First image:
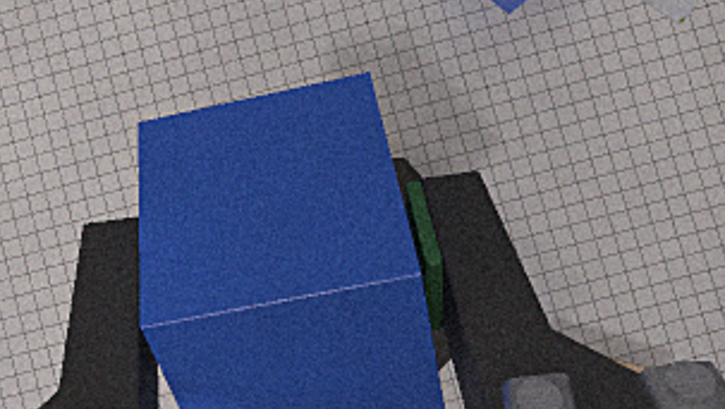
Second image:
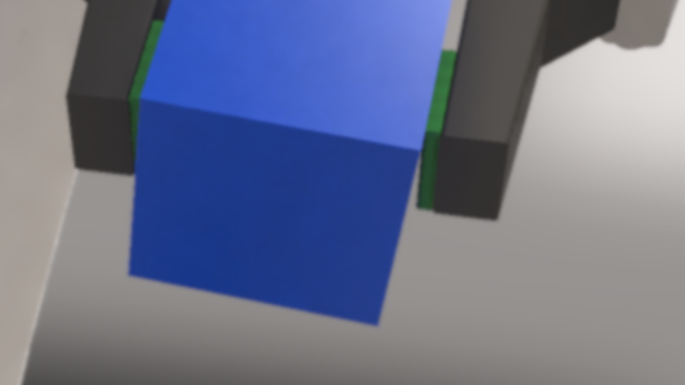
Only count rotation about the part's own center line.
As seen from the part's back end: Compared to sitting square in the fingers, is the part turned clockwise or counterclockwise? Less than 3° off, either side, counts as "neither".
Counterclockwise
